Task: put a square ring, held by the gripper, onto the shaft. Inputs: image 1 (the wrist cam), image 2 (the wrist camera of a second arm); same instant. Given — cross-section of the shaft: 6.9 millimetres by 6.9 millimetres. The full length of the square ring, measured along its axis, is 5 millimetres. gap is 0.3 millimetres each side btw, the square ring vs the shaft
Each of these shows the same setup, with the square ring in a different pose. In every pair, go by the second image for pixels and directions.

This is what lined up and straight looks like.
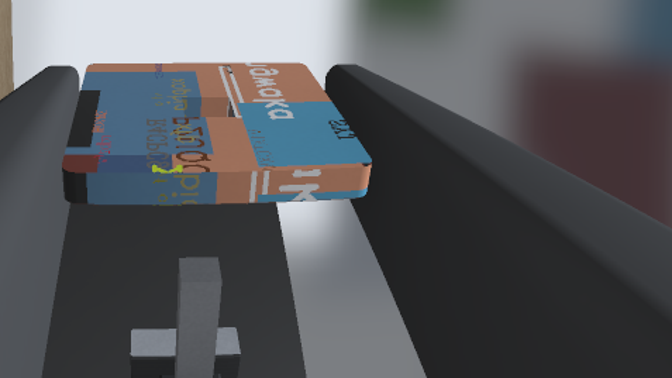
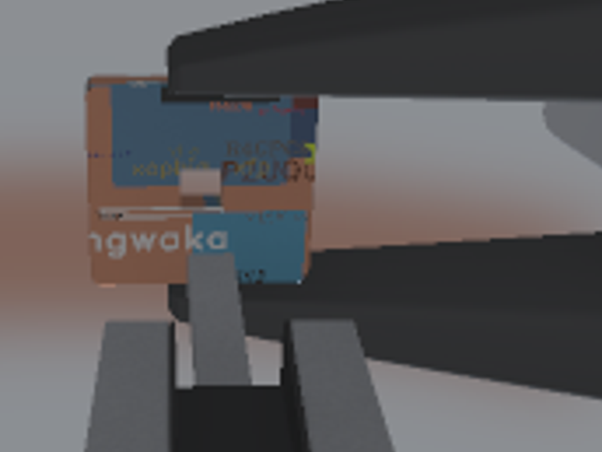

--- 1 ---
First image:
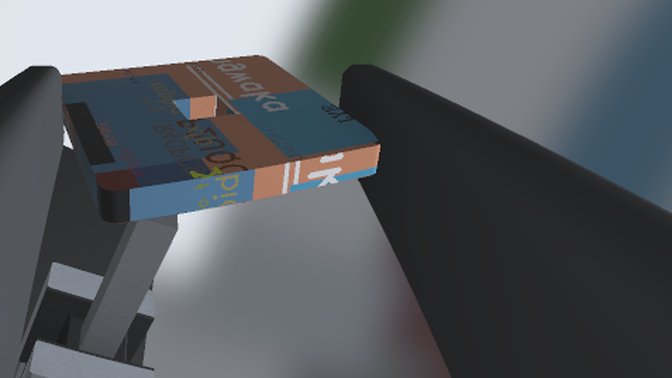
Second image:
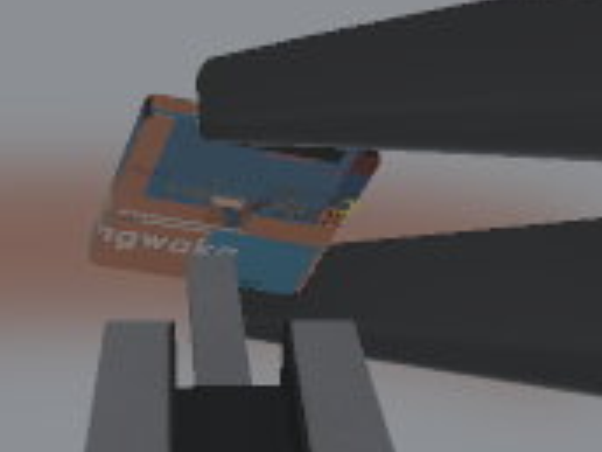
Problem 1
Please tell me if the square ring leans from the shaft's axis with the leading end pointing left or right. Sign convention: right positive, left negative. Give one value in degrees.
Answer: -2
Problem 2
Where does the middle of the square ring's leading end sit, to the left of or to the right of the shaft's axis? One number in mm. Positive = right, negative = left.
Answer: 4.2
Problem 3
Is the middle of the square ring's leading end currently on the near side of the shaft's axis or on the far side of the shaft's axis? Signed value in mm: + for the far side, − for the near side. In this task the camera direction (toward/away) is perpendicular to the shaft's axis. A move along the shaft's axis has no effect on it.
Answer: 0.8
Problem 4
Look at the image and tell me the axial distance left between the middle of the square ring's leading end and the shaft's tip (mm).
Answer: 17.8

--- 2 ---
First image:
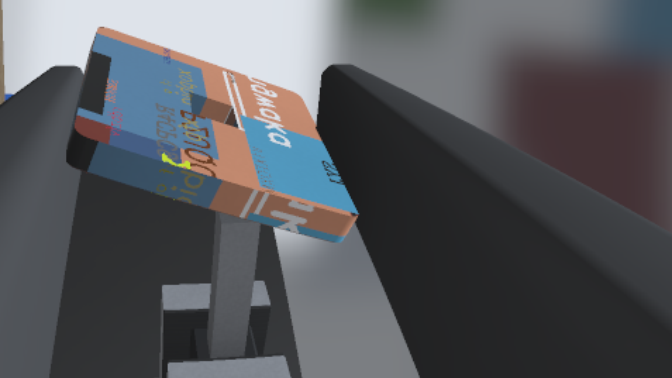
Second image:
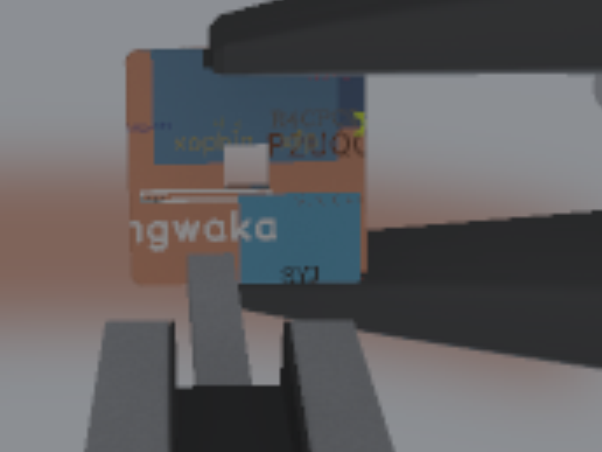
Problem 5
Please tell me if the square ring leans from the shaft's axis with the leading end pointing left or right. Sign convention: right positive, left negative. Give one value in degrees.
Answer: 0
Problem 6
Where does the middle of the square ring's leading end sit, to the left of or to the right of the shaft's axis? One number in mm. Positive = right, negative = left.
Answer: 8.2
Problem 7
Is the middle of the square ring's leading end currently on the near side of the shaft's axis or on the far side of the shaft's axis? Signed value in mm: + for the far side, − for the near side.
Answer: -7.0
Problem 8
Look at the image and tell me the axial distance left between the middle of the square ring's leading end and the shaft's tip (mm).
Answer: 18.9

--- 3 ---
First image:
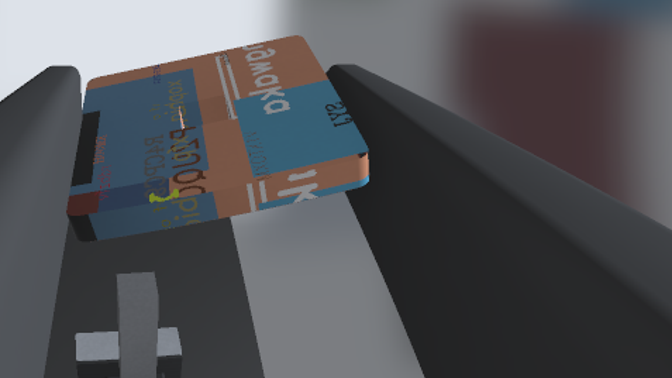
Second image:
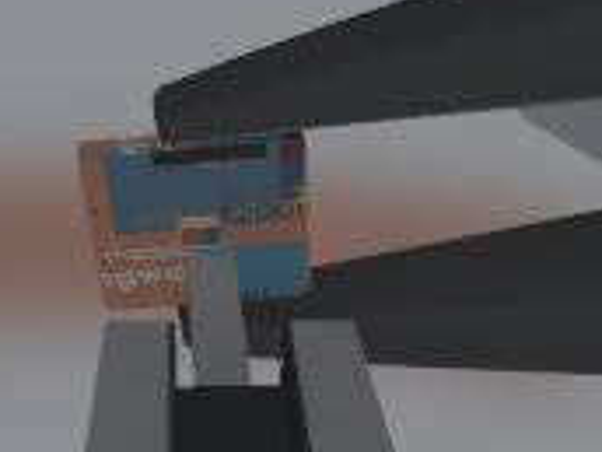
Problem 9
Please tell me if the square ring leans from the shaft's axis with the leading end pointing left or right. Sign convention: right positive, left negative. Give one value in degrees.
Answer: -1
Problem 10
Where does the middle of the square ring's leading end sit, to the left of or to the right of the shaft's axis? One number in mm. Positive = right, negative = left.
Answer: -1.0
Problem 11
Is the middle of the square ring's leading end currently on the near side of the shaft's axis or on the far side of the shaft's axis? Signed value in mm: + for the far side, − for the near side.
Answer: 11.2
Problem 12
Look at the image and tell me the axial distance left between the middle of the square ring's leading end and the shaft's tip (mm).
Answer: 30.3

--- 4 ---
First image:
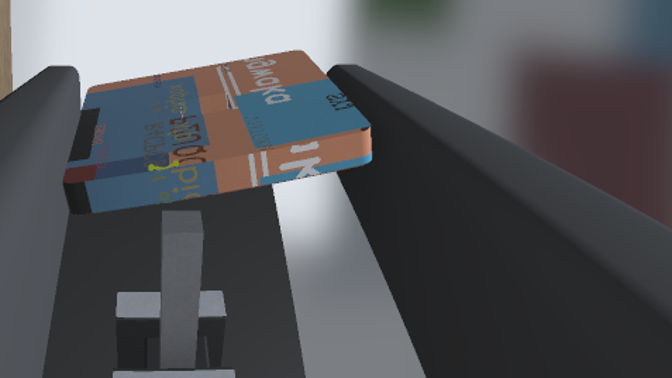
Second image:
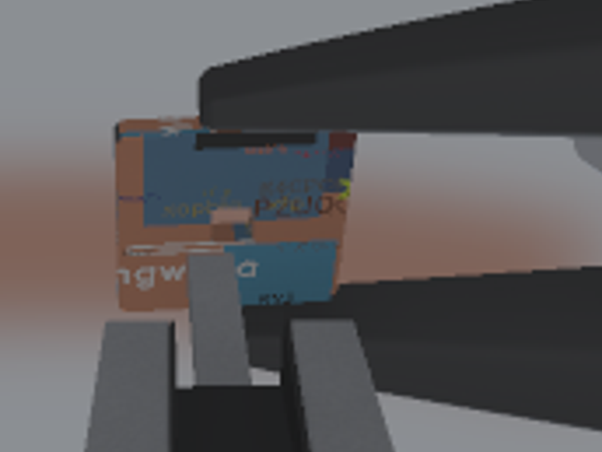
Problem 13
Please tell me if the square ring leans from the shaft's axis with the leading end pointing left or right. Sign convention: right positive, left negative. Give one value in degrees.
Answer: 2
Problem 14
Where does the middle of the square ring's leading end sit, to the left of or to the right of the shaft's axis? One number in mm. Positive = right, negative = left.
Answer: 4.6
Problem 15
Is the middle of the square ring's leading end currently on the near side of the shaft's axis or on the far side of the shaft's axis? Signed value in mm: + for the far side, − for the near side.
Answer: 4.1
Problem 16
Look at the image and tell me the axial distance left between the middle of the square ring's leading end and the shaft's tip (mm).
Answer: 19.5

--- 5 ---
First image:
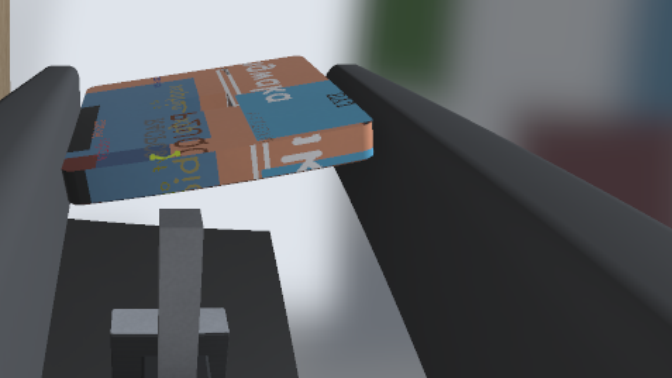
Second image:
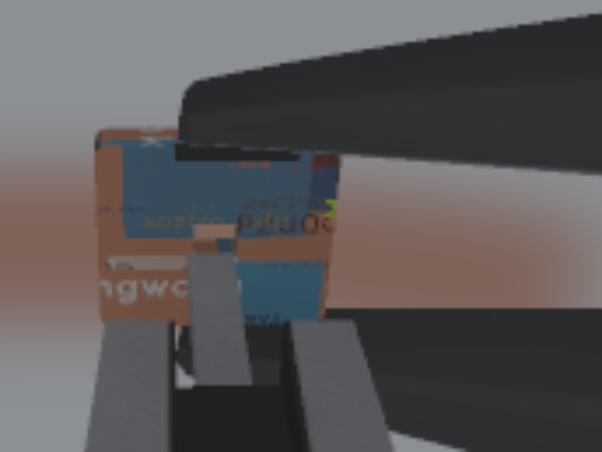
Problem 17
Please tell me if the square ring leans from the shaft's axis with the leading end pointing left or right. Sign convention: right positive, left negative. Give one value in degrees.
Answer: -1
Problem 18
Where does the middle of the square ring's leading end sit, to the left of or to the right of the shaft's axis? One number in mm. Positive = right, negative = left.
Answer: 1.4
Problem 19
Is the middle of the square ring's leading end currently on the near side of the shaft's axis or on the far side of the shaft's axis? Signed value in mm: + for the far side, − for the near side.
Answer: 4.2
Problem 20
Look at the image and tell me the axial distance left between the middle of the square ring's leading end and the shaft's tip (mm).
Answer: 15.4
